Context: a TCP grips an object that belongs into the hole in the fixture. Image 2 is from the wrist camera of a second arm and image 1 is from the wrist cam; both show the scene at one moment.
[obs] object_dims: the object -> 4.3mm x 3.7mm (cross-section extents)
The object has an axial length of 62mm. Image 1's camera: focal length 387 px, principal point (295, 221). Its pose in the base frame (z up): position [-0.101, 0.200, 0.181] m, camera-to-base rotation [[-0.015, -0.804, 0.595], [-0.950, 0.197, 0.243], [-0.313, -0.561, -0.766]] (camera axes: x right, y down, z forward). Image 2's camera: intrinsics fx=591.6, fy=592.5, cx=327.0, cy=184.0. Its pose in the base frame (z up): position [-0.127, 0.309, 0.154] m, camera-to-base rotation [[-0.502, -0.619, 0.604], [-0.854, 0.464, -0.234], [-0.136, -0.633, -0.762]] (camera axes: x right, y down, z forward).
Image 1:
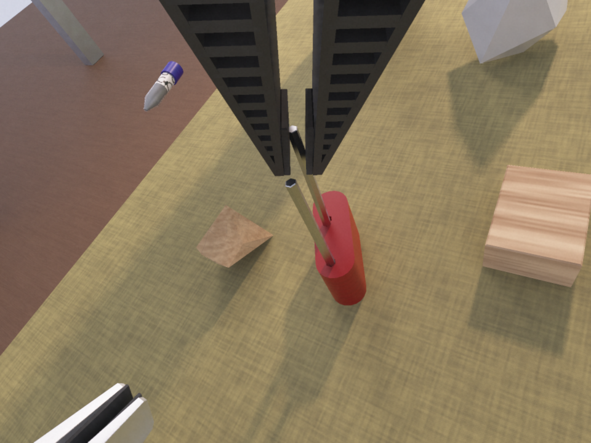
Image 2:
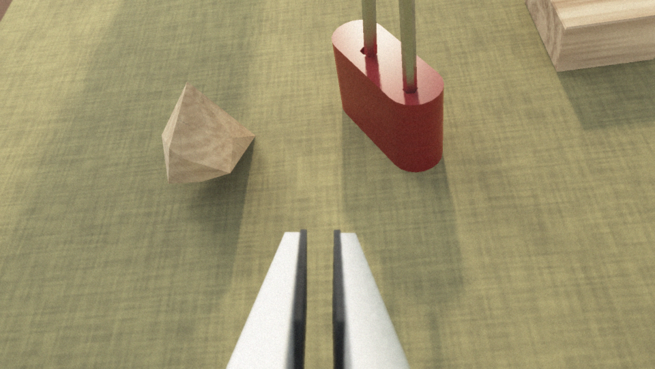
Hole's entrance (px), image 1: (327, 219)
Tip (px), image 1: (327, 223)
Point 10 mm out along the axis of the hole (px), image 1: (322, 207)
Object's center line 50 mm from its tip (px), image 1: (300, 152)
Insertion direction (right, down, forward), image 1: [0.31, 0.56, 0.77]
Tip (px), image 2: (370, 54)
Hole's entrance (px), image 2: (366, 50)
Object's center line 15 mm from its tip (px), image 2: (369, 14)
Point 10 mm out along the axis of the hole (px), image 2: (364, 25)
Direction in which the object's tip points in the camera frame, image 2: [0.09, 0.64, 0.76]
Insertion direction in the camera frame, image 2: [0.14, 0.63, 0.76]
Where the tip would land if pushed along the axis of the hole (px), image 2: (370, 54)
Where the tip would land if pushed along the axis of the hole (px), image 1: (327, 223)
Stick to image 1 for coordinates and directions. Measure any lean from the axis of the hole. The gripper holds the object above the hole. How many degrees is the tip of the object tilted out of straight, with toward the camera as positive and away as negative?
-2°
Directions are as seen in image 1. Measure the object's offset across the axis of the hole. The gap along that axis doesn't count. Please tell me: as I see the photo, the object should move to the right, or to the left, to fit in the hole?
To the right
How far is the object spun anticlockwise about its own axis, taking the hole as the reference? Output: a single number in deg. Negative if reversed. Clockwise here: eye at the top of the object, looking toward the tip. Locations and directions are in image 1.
-2
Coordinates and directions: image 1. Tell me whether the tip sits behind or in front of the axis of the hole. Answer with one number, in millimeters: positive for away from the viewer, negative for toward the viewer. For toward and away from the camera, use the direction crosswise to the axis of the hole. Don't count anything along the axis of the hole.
-2.6
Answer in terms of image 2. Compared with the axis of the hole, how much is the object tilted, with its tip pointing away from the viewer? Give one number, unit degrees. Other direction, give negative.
0
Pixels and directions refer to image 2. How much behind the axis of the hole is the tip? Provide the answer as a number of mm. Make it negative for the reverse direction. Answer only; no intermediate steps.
-2.6
